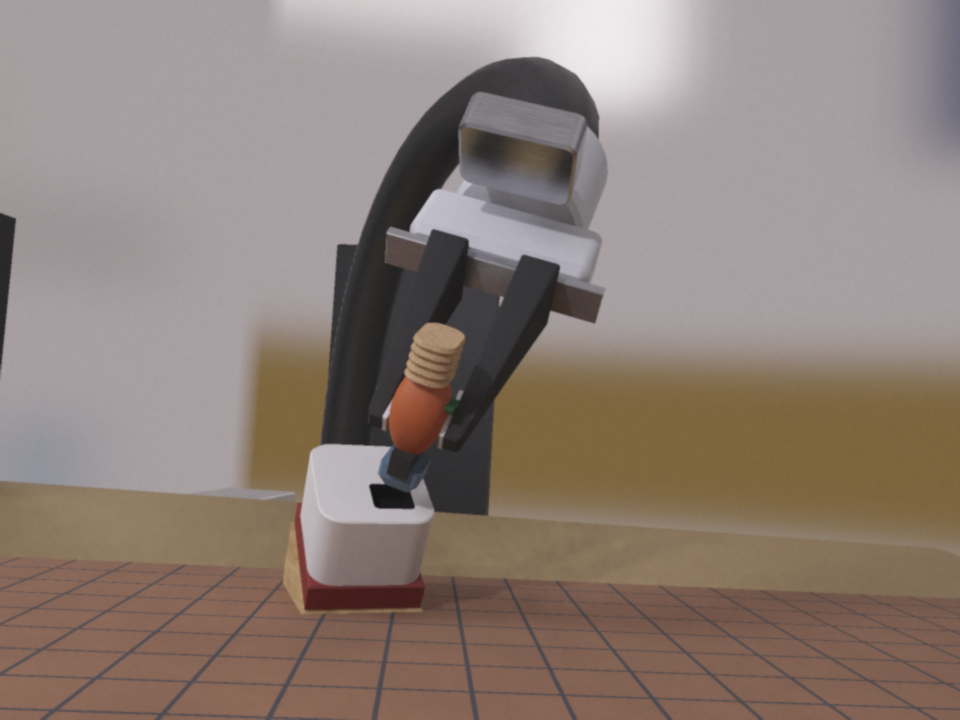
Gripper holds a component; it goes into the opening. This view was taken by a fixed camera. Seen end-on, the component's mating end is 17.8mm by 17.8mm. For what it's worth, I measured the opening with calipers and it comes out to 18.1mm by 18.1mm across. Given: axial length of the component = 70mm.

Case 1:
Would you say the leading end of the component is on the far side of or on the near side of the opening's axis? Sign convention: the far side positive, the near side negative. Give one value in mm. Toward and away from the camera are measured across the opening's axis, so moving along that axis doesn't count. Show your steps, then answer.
Tip at [400, 481], opening at [391, 496]
Gap along the axis ≈ 9.1 mm
Pushed straight in, it lands at [396, 499]
Its miss has a component of 2.2 px to the near side
Scale that way ≈ 1.35 px/mm
Offset = 2.2 / 1.35 = 1.6 mm
Answer: -1.6
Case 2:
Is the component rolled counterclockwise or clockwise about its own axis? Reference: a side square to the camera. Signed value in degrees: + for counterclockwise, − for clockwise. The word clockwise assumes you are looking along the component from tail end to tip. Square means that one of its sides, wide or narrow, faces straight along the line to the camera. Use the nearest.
-11
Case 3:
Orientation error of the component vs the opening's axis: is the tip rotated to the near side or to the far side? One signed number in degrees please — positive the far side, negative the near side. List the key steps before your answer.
Tip at [400, 481]
50 mm back along its center line: [428, 379]
If it were straight, that would be at [422, 379]
The difference has a component of 1.7 px to the far side
At about 1.12 px/mm, that's 1.7 / 1.12 = 1.5 mm
Its tail end leans asin(1.5 / 50) = 2° that way, so its tip points to the near side
Answer: -2
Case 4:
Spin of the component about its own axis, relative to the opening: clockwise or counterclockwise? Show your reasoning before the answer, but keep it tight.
Across its tip, its midline runs from [387, 477] to [412, 486]
Matched to the opening, that would run from [386, 480] to [412, 482]
So it's rolled about 30° clockwise
Answer: clockwise
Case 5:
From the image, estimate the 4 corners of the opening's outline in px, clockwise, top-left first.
[368, 483], [408, 484], [416, 509], [374, 508]
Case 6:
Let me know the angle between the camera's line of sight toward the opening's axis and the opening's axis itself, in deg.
55
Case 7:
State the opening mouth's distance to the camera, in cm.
37.0 cm
